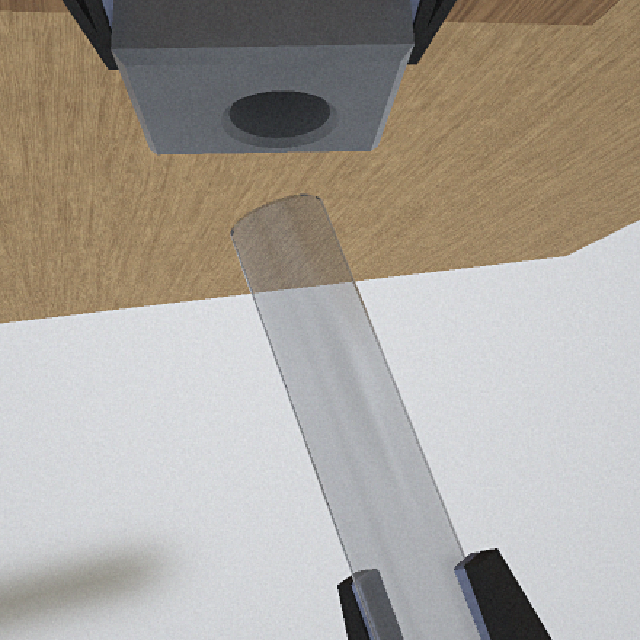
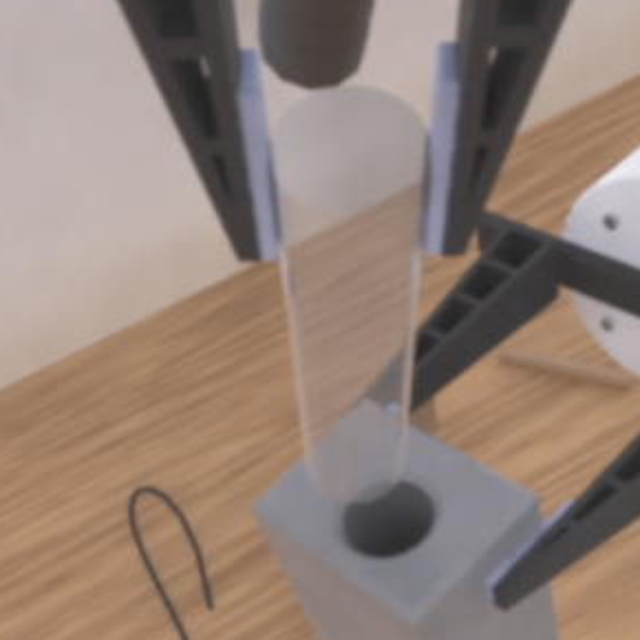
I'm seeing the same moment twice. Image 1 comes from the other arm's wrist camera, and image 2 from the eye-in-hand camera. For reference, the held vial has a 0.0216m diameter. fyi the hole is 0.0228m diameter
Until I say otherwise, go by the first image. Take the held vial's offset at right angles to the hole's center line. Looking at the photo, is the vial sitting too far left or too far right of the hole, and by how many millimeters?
Too far left, 1 mm
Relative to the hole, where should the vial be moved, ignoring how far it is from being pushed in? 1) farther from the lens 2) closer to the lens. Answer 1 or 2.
2
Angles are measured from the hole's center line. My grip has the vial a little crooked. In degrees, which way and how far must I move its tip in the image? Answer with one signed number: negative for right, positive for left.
-18.6°
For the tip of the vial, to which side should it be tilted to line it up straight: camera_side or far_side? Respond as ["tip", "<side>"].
["tip", "far_side"]
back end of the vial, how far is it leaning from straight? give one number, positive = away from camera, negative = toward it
+1.8°
